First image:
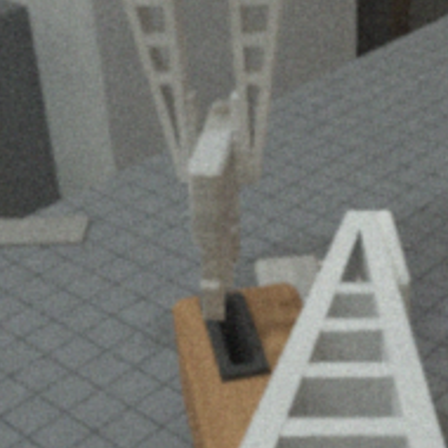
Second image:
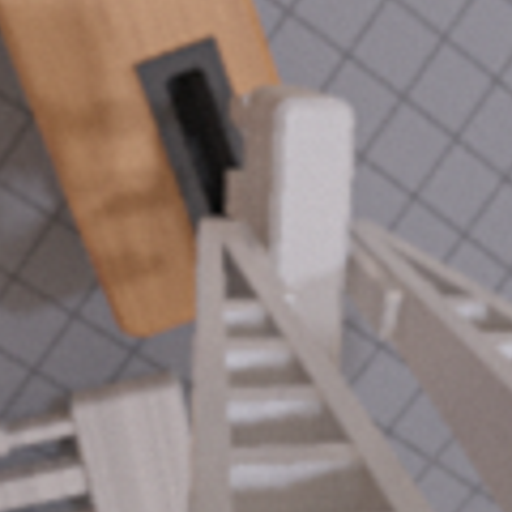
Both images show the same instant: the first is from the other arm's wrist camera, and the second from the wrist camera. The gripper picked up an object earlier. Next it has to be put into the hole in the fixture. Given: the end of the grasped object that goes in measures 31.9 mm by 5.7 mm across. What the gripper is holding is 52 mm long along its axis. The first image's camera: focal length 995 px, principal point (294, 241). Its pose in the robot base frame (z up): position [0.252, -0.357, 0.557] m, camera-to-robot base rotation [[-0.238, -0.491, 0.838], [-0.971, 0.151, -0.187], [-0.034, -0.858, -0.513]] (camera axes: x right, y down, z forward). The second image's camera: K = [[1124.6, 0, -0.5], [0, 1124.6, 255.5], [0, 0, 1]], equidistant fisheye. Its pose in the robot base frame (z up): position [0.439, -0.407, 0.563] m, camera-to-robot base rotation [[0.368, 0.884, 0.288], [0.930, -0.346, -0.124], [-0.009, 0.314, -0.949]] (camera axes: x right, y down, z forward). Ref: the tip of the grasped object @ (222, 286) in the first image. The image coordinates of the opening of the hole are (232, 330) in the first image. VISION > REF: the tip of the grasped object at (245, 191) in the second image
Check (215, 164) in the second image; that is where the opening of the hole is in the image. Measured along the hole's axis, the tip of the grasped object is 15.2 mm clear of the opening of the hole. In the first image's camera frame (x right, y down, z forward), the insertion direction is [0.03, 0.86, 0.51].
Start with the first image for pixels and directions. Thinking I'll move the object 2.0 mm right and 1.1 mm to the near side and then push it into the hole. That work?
No. Swing the object's rear end 2 degrees left and 7 degrees to the far side, pivoting on its tip. Roll it 21 degrees counterclockwise, as seen from its rear end. Then make that move, and guide it straight in.
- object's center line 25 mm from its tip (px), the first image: (219, 216)
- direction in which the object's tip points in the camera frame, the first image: [-0.02, 0.79, 0.61]
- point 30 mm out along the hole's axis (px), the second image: (251, 214)
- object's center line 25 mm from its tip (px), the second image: (271, 220)
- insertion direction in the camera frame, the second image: [0.01, -0.31, 0.95]
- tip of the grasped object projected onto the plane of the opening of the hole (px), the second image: (227, 167)
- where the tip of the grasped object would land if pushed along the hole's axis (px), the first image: (225, 329)
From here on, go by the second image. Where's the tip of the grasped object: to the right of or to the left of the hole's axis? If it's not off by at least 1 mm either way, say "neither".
right
